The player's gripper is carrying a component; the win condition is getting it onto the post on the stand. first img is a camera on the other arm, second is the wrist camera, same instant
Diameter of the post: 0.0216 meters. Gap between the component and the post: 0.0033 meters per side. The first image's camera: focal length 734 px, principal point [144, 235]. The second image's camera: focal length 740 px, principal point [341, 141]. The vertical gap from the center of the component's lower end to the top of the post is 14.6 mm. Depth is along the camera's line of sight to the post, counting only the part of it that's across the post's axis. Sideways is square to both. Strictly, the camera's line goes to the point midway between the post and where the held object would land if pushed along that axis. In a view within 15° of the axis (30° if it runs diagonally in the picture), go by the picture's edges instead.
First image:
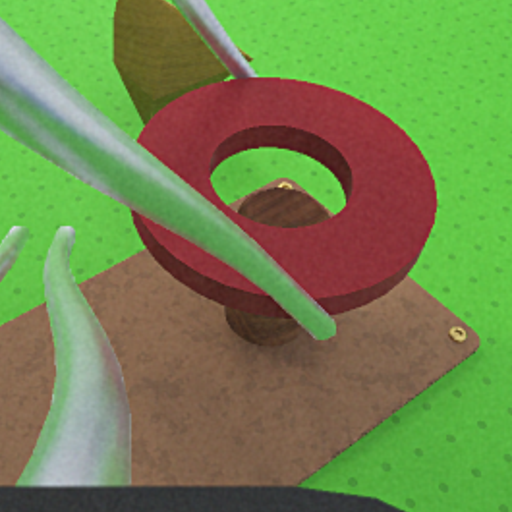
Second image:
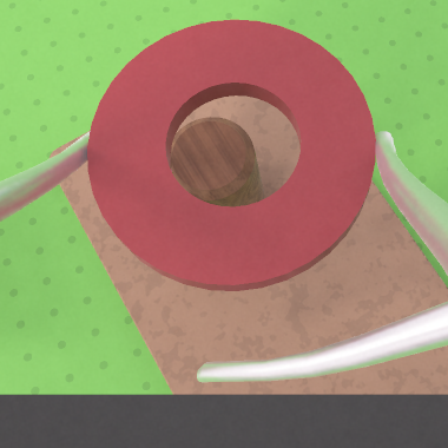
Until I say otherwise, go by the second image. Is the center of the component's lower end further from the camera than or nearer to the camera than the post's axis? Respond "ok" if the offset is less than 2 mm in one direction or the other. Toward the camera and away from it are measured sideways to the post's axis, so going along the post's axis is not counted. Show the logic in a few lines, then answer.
The second image: leading end at [235, 153], post at [208, 154]
The first image: leading end at [275, 195], post at [285, 214]
Let g be the gap along the axis, d the offset away from the second image's camera, and s the offset to the right in the second image
s ≈ 5.8 mm
In the second image it looks -1.9 mm out along the axis: 0.39 g + 0.92 d - 0.04 s = -1.9
In the first image it looks 3.5 mm out along the axis: 0.7 g + 0.44 d - 0.56 s = 3.5
Solving: g = 14.7 mm, d = -8.0 mm
So: nearer
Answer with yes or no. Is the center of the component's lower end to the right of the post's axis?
yes
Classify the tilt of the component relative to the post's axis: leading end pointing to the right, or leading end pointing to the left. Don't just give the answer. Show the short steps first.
Leading end at [235, 153]
10 mm back along its center line: [232, 135]
If it were straight, that would be at [230, 136]
The difference has a component of 1.9 px to the right
At about 4.93 px/mm, that's 1.9 / 4.93 = 0.4 mm
Its back end leans asin(0.4 / 10) = 2° that way, so its leading end points to the left
So: left
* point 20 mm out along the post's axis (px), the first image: [299, 147]
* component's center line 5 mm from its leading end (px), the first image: [279, 178]
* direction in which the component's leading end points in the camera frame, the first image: [-0.01, 0.64, 0.77]
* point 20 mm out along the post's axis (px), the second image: [195, 121]
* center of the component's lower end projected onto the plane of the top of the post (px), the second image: [242, 176]
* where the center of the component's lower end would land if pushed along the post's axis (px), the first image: [267, 243]
